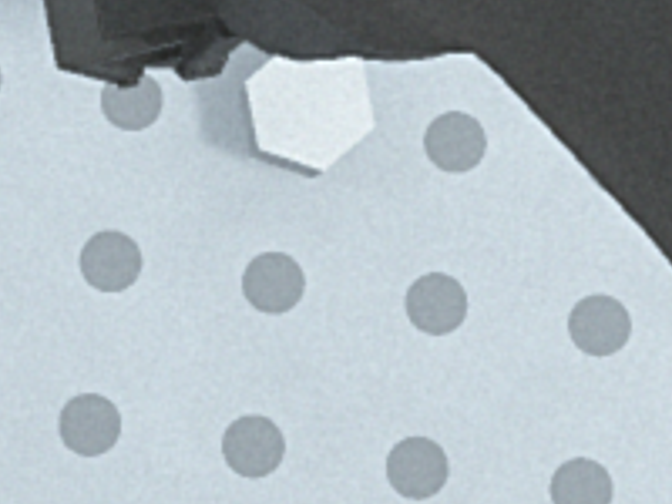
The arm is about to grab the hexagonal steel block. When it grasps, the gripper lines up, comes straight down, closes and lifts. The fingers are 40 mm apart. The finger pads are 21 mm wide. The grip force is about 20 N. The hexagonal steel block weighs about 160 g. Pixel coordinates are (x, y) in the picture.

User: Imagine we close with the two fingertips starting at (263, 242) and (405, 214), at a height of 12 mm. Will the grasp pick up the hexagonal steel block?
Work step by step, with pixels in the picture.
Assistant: Way in: clear.
Between the pads: nothing. They close 5 mm to the side of it.
Answer: No.
